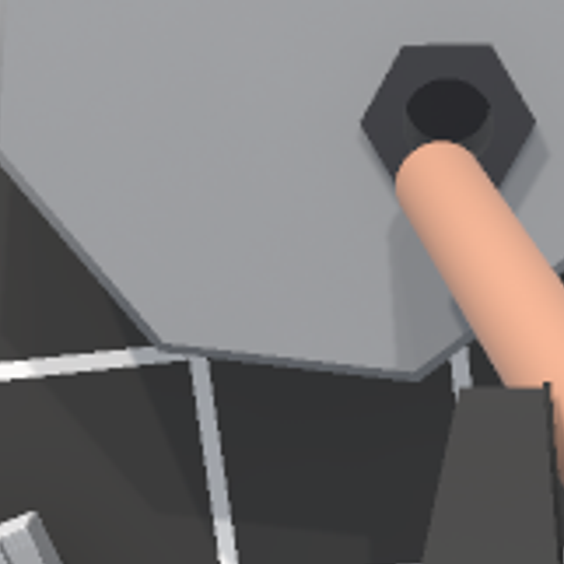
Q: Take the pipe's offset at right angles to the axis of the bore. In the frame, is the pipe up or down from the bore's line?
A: It's down from the line in the frame.
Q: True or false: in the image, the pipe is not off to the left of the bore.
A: False
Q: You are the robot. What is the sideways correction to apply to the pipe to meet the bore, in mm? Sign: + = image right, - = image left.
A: +1.0 mm
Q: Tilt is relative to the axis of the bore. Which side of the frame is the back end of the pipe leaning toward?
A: Right
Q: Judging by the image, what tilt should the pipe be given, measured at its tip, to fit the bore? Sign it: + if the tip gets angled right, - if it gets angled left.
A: 12°
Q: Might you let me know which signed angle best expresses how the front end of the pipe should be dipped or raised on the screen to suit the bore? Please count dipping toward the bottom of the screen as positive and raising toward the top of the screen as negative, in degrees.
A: +9°
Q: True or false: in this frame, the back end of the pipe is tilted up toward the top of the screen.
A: False
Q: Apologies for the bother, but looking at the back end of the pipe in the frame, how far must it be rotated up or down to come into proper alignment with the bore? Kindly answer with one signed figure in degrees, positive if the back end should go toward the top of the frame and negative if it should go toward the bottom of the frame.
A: +9°
